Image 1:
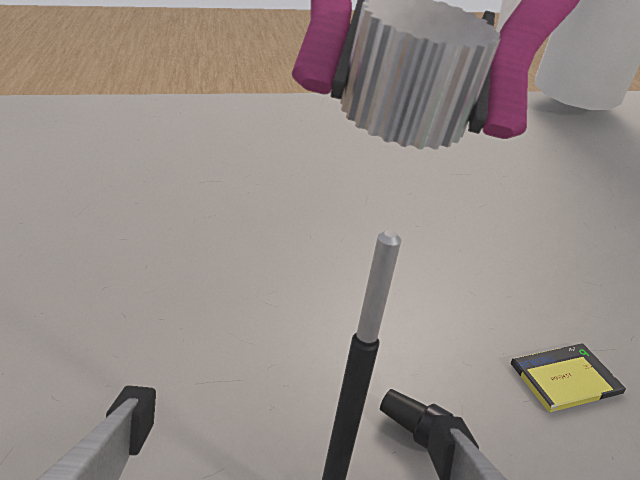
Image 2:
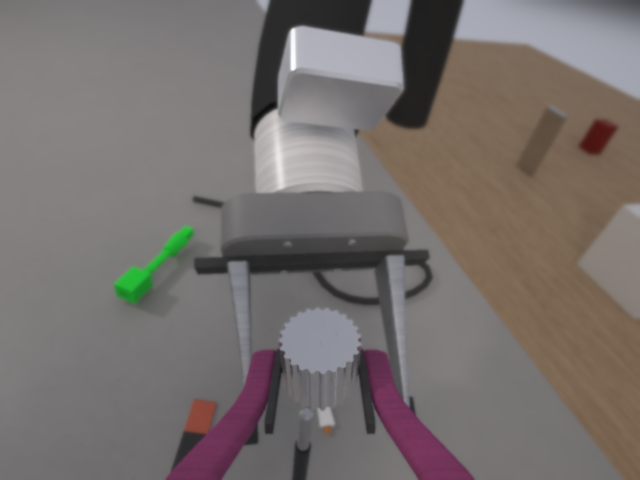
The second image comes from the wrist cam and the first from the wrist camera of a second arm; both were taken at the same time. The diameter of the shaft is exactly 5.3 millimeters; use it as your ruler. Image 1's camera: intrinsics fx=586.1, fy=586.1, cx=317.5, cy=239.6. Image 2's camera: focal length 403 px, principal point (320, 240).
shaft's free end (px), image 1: (390, 233)
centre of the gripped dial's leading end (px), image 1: (402, 115)
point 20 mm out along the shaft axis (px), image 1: (409, 151)
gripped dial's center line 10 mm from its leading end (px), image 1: (416, 67)
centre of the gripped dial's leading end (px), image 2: (320, 375)
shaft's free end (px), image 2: (306, 411)
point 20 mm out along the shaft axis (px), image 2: (309, 385)
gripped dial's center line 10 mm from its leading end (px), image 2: (320, 356)
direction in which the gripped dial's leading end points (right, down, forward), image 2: [0.00, 0.79, 0.61]
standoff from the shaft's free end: 27 mm
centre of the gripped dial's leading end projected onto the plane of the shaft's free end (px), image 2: (314, 412)
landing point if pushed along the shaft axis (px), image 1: (377, 231)

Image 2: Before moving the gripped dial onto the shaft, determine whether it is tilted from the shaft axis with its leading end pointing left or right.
right

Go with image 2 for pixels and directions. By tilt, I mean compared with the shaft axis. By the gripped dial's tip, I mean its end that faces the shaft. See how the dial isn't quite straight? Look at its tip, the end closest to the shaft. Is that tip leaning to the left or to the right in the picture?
Right

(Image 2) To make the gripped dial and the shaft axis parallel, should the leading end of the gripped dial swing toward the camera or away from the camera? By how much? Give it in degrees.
away, 4.2 deg
